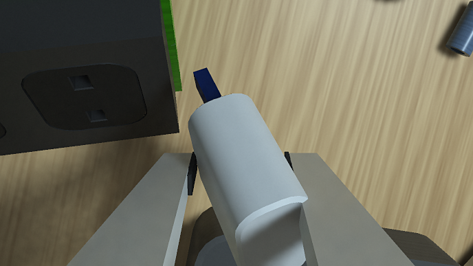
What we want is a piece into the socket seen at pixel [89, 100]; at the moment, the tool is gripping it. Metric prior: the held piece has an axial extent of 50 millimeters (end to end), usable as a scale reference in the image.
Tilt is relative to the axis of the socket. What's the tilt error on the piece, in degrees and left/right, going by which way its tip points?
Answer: 12° left
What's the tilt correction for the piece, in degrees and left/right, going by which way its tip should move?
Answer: 12° right
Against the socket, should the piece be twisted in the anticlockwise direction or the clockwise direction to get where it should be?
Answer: clockwise
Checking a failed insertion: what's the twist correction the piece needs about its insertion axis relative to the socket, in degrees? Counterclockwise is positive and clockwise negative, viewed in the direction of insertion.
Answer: -2°
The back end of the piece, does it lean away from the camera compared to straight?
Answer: No
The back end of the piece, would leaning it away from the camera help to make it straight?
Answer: Yes
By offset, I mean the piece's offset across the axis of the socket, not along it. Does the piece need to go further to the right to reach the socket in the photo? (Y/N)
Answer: N
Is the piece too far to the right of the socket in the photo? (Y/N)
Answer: Y
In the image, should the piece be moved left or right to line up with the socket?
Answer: Left
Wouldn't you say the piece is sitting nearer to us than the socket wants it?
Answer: Yes
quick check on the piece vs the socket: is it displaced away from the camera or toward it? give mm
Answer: toward the camera, 11.3 mm
